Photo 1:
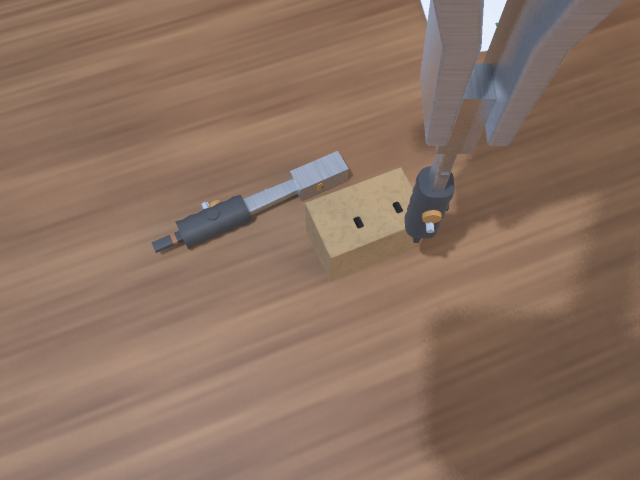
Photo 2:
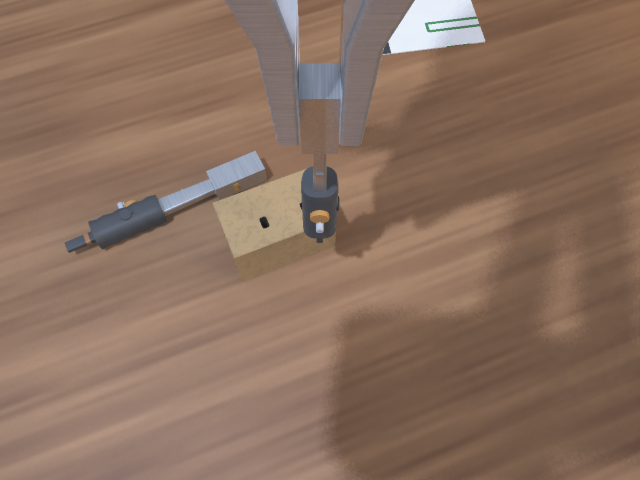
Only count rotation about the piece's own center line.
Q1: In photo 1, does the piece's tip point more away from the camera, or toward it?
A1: Away
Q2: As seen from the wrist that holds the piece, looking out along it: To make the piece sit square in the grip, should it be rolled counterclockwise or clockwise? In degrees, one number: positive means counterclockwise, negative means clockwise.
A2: 0
